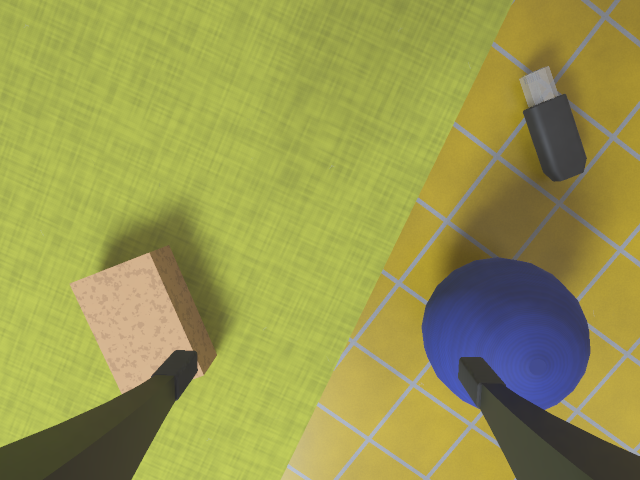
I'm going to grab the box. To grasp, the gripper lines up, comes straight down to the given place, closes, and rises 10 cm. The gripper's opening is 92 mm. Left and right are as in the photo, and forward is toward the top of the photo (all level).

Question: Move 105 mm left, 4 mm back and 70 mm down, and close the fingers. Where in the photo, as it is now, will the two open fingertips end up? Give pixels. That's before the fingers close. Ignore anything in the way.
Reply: (44, 310) and (216, 313)

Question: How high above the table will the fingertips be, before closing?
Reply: 7 mm

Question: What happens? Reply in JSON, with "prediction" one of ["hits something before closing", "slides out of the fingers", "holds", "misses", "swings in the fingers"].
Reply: {"prediction": "holds"}

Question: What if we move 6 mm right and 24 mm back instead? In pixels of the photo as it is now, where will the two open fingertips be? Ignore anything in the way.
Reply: (217, 423) and (472, 430)

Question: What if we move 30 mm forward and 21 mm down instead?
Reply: (210, 266) and (445, 271)

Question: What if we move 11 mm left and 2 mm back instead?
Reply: (167, 367) and (425, 374)

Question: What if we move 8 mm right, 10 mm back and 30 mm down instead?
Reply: (239, 354) and (454, 359)

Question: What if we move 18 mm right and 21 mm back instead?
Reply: (250, 417) and (507, 424)

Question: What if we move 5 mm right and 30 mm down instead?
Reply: (230, 331) and (447, 336)

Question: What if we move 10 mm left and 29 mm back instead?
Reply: (173, 436) and (426, 443)

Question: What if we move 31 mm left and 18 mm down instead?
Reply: (135, 341) and (365, 346)
